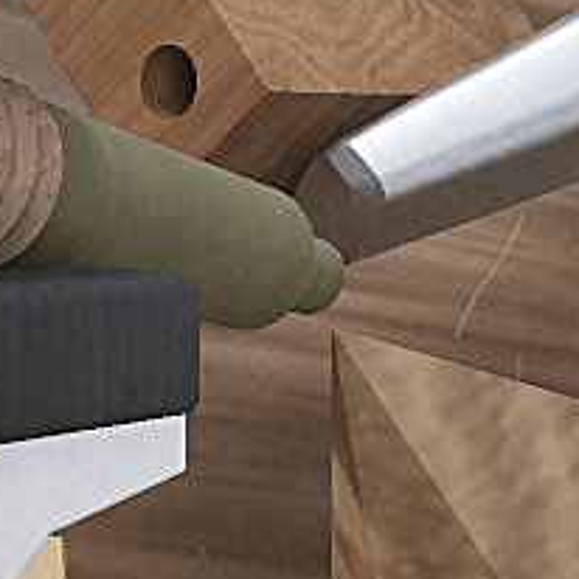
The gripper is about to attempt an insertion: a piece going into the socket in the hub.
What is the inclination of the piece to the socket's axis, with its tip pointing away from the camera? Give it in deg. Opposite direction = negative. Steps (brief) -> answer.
Tip at (311, 276)
30 mm back along its center line: (104, 212)
If it were straight, that would be at (41, 304)
The difference has a component of 54.8 px towards the camera
At about 11.2 px/mm, that's 54.8 / 11.2 = 4.9 mm
Its rear end leans asin(4.9 / 30) = 9° that way, so its tip points away from the camera
Final answer: +9

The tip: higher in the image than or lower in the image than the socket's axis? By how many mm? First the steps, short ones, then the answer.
Tip at (311, 276), socket at (168, 82)
Gap along the axis ≈ 1.3 mm
Pushed straight in, it lands at (321, 275)
Its miss has a component of 198.5 px down in the image
Scale that way ≈ 12.34 px/mm
Offset = 198.5 / 12.34 = 16.1 mm
Final answer: Lower, 16.1 mm

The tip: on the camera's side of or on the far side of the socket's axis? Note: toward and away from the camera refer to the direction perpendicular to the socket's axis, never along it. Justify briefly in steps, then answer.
Tip at (311, 276), socket at (168, 82)
Gap along the axis ≈ 1.3 mm
Pushed straight in, it lands at (321, 275)
Its miss has a component of 146.7 px towards the camera
Scale that way ≈ 9.67 px/mm
Offset = 146.7 / 9.67 = 15.2 mm
Final answer: Camera's side

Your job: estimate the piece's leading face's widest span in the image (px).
77 px

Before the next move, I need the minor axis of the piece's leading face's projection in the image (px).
68 px

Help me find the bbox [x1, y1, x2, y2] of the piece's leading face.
[277, 238, 346, 315]

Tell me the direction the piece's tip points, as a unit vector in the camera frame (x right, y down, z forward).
[0.44, 0.21, 0.87]

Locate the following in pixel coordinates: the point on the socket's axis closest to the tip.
(158, 81)

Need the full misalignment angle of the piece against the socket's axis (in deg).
15°
